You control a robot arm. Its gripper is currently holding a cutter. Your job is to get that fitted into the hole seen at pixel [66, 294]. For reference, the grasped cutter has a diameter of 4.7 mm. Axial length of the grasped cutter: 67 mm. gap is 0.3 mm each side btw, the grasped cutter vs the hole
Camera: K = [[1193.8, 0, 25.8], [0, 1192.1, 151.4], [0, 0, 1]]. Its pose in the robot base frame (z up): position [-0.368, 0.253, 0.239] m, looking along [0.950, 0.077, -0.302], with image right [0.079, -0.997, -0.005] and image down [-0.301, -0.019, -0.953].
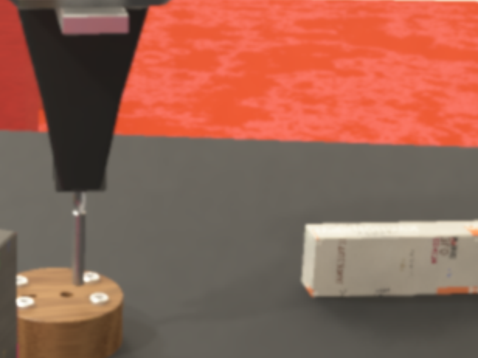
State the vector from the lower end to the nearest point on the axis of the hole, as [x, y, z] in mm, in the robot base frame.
[4.9, 4.5, 0.0]

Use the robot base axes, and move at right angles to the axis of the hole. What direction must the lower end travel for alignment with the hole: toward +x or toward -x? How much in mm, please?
4.9 mm +x

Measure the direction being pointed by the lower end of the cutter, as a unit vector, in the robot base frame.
[0.06, 0.00, -1.00]

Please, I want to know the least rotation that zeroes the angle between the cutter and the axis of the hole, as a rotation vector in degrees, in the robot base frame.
[0, 4, 0]

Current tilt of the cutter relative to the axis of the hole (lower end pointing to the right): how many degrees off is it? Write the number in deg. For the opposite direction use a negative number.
0

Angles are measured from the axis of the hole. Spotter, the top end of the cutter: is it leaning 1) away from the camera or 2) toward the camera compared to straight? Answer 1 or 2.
2

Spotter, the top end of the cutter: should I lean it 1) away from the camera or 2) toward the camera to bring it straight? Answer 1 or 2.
1

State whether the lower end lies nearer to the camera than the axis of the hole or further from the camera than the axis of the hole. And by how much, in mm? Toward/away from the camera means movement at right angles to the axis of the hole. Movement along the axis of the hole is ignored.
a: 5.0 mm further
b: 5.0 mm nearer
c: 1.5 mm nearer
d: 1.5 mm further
b

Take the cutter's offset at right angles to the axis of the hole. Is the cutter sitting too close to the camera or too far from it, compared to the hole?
Too close

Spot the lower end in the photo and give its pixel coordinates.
[78, 284]

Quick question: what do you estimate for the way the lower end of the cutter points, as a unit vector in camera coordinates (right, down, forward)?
[0.01, 0.93, 0.36]

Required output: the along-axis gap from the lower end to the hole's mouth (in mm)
6.4

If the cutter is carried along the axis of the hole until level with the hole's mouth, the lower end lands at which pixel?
[78, 299]
